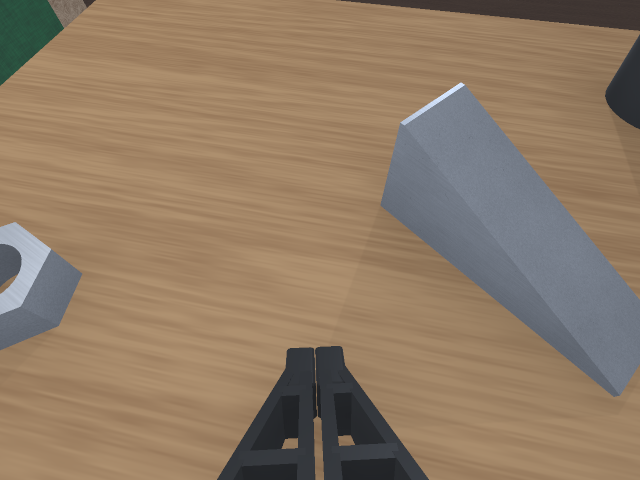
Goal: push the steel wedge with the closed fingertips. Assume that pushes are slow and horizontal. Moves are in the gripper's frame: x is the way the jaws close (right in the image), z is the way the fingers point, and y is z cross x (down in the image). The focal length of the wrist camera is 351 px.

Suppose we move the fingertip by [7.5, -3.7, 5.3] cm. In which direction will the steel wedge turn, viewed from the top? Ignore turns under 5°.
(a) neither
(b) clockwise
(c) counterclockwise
b

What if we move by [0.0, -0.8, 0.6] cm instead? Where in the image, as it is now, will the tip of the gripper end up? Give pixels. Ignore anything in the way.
[314, 332]
